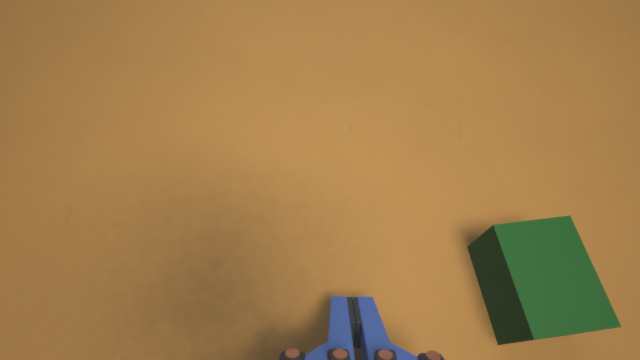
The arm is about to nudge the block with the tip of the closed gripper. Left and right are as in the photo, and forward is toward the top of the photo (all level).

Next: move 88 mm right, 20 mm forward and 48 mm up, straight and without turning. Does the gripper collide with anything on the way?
No.

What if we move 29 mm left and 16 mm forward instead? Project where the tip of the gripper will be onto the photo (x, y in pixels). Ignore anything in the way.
(283, 271)

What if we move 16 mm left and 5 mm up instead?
(312, 306)

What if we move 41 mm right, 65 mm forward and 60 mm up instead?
(471, 95)
